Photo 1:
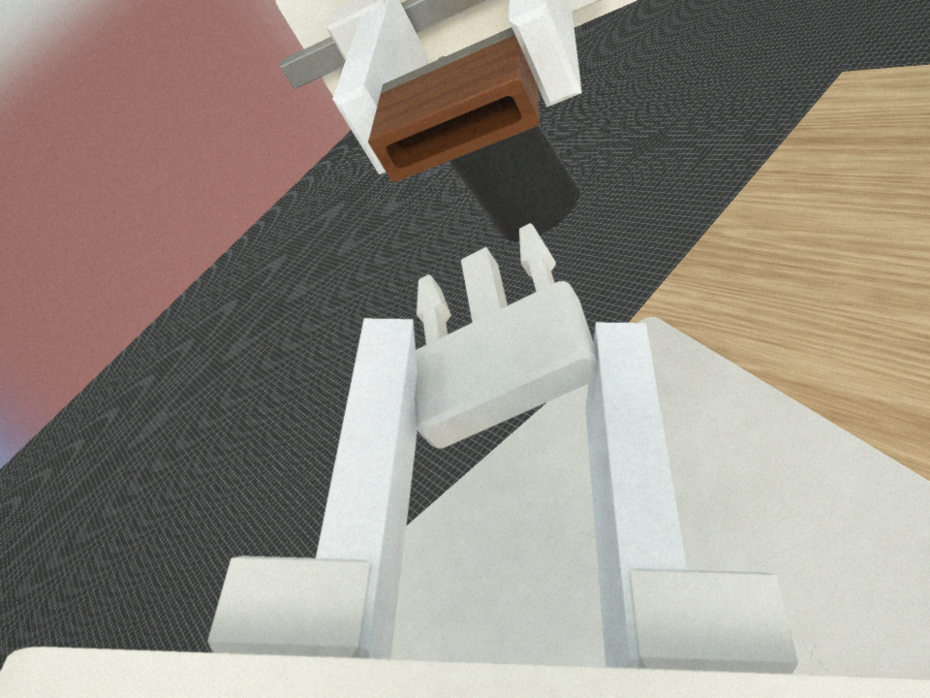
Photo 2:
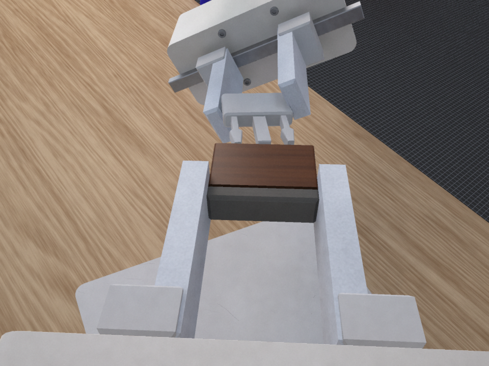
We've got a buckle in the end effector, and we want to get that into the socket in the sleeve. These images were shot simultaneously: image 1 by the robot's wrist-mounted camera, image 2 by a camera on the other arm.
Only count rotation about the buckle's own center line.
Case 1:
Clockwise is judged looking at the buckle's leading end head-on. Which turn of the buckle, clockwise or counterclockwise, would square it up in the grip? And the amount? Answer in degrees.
27° counterclockwise
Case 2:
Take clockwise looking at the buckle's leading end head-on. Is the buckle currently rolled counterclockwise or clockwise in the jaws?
Clockwise
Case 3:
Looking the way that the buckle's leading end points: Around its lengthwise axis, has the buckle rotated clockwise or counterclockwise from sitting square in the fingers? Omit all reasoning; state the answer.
Counterclockwise
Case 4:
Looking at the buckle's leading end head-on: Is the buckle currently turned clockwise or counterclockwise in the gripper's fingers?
Clockwise
